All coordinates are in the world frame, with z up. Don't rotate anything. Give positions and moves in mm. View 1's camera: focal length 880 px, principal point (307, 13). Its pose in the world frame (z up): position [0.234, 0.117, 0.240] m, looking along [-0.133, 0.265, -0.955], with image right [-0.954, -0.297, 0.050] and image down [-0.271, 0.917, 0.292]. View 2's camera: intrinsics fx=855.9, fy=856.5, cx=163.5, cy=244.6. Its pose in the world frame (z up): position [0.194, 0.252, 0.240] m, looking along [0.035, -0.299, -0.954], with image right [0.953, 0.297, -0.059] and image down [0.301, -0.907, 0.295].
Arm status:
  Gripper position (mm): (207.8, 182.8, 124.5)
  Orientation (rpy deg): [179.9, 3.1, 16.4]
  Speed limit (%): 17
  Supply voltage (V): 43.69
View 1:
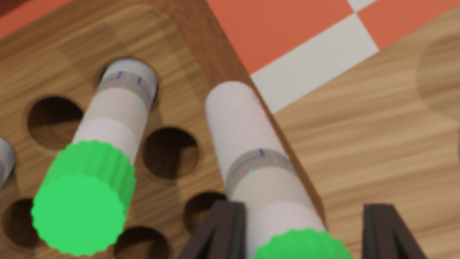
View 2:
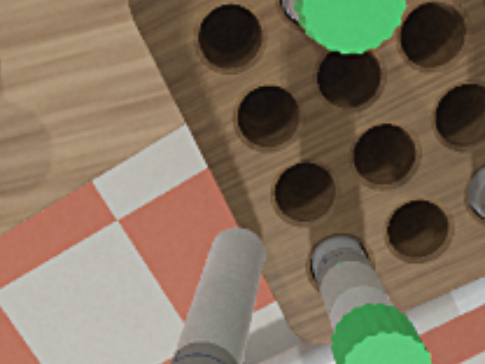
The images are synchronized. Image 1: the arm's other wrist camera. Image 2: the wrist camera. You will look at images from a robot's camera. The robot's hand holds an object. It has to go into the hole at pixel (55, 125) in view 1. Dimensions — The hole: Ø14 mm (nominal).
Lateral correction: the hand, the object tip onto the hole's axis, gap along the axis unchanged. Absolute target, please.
(245.7, 199.8, 124.5)
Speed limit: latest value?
17%
